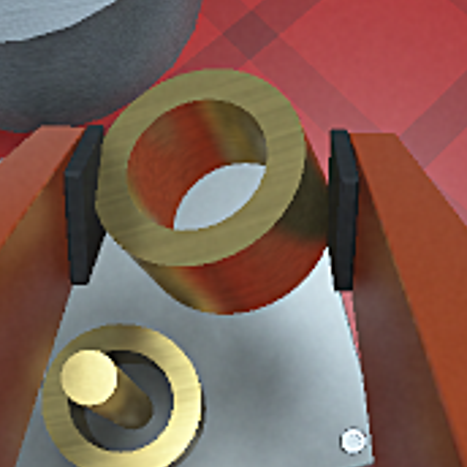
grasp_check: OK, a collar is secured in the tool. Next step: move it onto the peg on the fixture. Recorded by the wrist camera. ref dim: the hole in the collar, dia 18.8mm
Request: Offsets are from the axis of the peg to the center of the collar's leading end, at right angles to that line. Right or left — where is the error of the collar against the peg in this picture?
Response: Right
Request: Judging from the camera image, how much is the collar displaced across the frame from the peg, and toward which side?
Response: 20.8 mm toward the right
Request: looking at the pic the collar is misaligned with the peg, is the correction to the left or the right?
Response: to the left
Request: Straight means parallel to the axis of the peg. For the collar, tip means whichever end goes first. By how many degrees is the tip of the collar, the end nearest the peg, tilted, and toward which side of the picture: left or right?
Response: 16° to the right
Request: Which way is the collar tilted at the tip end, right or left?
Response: Right
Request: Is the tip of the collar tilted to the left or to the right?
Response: The tip is tilted to the right.
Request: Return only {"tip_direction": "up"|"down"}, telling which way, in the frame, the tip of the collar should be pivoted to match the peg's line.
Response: {"tip_direction": "up"}
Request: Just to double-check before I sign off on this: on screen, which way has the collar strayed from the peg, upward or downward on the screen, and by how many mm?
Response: Upward, 22.1 mm
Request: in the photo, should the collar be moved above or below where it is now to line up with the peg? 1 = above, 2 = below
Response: 2
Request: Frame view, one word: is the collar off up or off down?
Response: up
